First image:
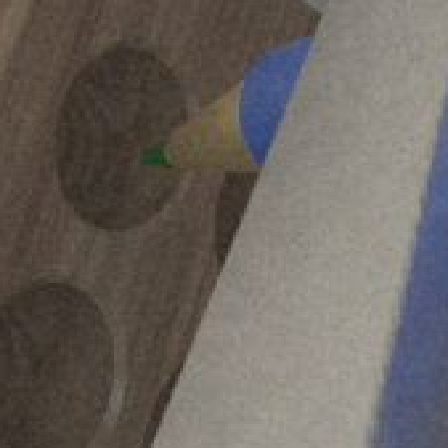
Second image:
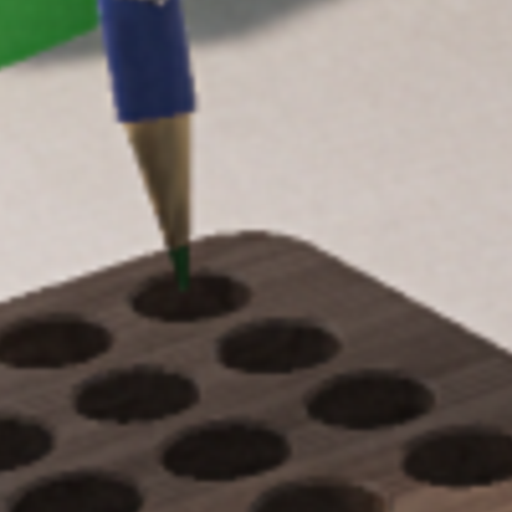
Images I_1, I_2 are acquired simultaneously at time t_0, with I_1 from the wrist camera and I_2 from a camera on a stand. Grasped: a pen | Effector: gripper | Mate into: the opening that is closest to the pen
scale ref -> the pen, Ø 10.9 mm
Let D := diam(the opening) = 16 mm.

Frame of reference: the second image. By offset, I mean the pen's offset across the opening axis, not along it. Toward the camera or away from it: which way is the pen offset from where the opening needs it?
Toward
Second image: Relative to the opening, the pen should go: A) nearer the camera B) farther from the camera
B
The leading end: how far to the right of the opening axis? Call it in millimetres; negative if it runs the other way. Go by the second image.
-0.8
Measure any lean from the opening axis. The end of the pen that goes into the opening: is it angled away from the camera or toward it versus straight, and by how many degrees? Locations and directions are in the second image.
Toward the camera, 17.1°
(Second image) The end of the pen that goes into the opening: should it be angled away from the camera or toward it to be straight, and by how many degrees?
Away from the camera, 17.1°
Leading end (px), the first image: (145, 159)
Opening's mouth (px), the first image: (131, 138)
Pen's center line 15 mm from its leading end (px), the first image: (240, 131)
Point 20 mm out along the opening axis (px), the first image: (303, 146)
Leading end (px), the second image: (185, 289)
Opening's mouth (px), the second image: (191, 294)
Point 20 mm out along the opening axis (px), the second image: (178, 154)
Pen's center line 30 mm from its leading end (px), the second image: (149, 63)
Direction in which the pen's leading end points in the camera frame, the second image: [0.16, 0.98, 0.09]
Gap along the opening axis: 1.6 mm
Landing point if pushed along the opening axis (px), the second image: (186, 299)
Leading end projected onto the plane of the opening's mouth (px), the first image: (133, 158)
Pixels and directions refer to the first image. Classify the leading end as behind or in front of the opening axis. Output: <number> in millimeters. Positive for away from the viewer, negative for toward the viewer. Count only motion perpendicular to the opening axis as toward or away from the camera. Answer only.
0.4
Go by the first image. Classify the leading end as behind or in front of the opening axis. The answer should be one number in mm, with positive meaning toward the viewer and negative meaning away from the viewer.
-0.4
